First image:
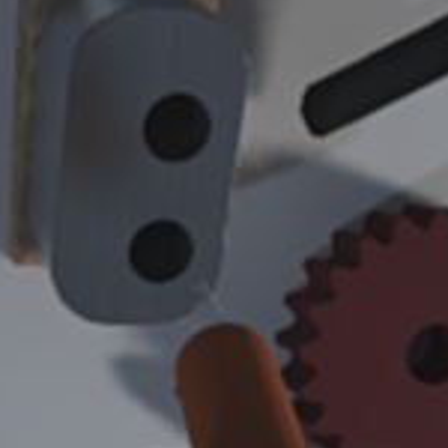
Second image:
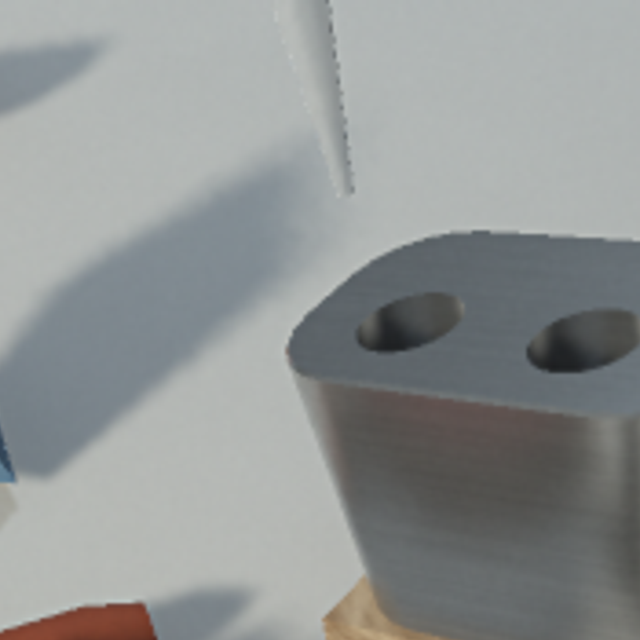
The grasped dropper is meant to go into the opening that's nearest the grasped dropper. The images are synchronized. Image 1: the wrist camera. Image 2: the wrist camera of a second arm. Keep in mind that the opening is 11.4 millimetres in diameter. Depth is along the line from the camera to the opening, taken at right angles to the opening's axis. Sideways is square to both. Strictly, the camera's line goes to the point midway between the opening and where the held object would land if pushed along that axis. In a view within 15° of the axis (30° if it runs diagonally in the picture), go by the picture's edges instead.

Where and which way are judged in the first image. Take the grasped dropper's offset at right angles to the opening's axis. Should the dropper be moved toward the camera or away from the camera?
toward the camera
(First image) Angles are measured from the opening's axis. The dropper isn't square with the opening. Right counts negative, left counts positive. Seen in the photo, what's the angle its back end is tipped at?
6°
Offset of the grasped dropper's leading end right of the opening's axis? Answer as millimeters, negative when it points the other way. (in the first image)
2.7
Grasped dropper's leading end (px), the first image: (199, 284)
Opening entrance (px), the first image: (160, 251)
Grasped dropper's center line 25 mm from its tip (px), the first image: (218, 349)
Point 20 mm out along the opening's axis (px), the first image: (186, 296)
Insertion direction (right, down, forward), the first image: [-0.14, -0.52, 0.84]
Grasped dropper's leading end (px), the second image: (346, 193)
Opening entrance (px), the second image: (410, 322)
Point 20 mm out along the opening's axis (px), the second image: (349, 120)
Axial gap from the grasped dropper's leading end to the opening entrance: 14.8 mm
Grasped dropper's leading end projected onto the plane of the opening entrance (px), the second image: (391, 339)
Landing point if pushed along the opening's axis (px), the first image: (180, 252)
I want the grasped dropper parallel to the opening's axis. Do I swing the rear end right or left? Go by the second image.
Left
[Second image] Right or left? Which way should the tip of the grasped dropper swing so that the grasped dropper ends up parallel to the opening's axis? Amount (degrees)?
Right, 4 degrees
